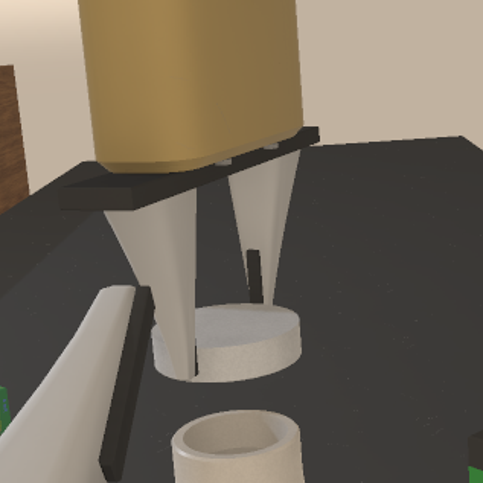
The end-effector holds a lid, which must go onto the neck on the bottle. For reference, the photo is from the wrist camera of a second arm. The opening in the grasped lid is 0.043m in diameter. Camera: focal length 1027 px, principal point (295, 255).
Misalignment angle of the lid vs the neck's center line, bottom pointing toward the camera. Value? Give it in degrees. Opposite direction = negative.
0
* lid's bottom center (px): (228, 357)
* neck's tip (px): (235, 432)
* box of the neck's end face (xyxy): [173, 409, 296, 458]
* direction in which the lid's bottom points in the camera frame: [0.07, 0.97, 0.23]
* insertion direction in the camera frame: [0.07, 0.97, 0.22]
